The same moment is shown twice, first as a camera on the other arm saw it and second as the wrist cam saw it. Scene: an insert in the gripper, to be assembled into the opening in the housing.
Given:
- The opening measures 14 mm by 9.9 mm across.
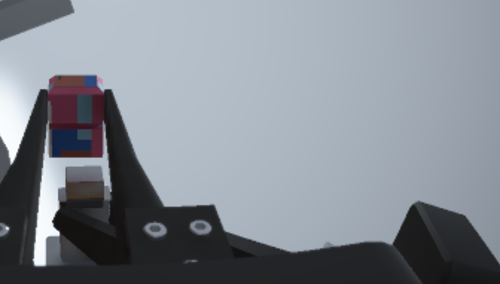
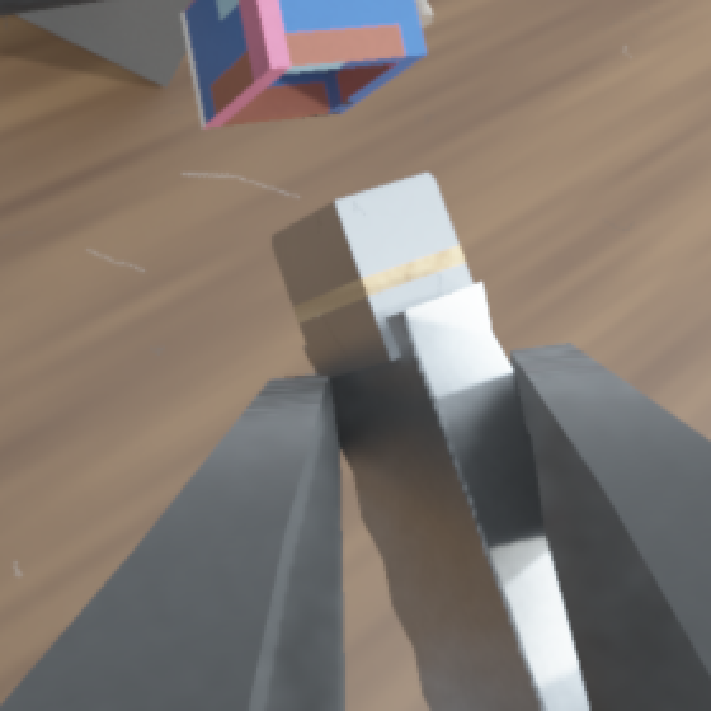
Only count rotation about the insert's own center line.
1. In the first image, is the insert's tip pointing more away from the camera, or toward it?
Toward
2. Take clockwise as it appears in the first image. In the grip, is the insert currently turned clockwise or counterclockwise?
Counterclockwise
